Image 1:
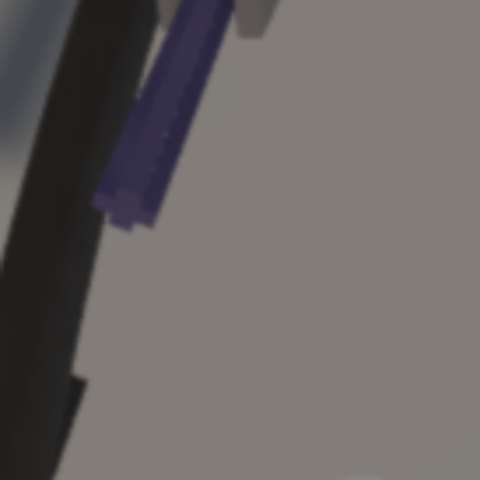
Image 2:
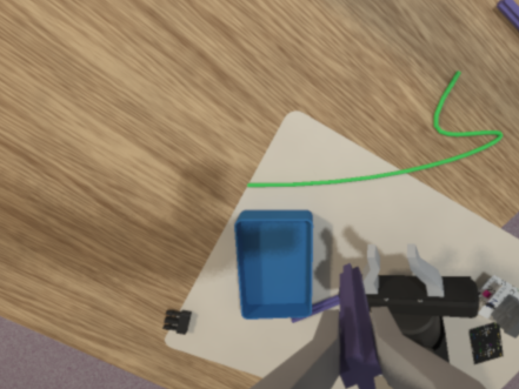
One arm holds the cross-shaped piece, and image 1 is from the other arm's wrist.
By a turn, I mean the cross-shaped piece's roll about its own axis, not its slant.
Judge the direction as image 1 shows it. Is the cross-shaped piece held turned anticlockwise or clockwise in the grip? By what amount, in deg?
Clockwise, 19°
